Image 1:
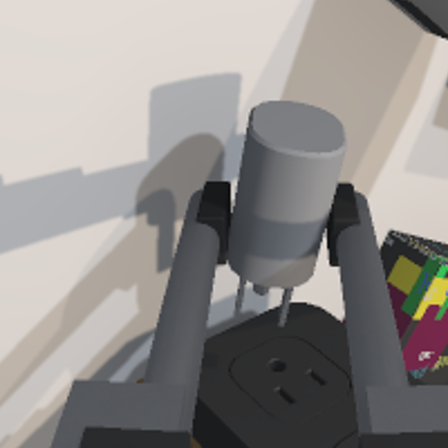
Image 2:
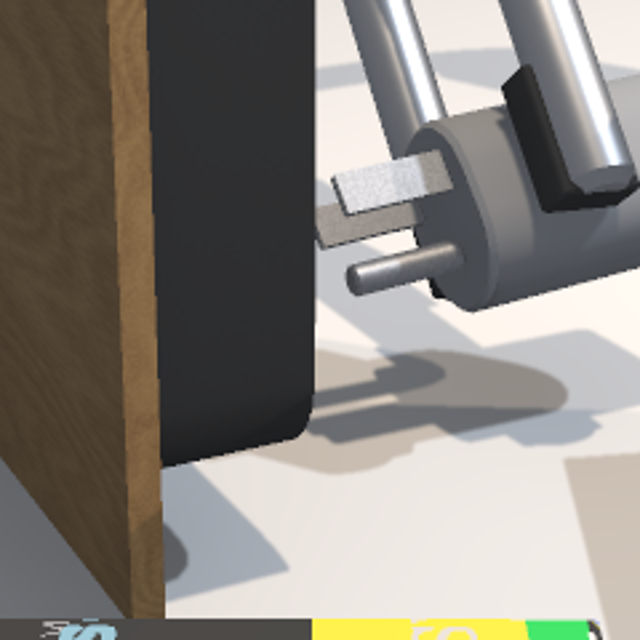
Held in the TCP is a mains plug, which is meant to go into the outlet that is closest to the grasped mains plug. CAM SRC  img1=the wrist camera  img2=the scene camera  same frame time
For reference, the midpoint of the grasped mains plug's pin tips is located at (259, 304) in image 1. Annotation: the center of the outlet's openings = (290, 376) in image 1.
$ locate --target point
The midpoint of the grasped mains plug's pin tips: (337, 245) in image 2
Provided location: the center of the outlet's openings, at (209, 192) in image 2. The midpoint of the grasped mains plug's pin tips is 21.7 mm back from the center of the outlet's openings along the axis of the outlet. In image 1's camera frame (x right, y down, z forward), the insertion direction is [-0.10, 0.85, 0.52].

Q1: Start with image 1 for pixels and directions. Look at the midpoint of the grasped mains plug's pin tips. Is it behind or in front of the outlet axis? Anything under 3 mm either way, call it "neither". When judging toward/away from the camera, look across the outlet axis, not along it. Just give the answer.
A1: behind
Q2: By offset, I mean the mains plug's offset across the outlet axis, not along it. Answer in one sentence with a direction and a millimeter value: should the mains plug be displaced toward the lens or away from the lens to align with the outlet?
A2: It should be displaced 6.1 mm toward the lens.
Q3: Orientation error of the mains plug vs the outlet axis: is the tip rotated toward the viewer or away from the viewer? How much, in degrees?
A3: away, 2°
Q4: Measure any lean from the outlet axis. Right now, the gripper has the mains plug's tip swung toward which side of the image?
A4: Left
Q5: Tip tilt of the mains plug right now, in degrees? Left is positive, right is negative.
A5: +5°
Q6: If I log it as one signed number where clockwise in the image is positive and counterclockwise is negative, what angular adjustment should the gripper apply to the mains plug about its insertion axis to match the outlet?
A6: -41°
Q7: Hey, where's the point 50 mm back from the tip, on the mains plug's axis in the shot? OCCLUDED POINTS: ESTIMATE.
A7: (292, 152)
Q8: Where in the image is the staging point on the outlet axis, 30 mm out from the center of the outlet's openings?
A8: (301, 299)
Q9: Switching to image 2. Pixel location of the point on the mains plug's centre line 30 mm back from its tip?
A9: (515, 201)
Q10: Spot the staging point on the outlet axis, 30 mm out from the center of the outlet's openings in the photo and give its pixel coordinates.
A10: (401, 163)
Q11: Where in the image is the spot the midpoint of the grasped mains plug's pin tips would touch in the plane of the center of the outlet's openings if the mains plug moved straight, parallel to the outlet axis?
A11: (200, 269)
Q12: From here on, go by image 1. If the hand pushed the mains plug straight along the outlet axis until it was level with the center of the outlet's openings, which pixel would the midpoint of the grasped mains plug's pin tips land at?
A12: (254, 358)
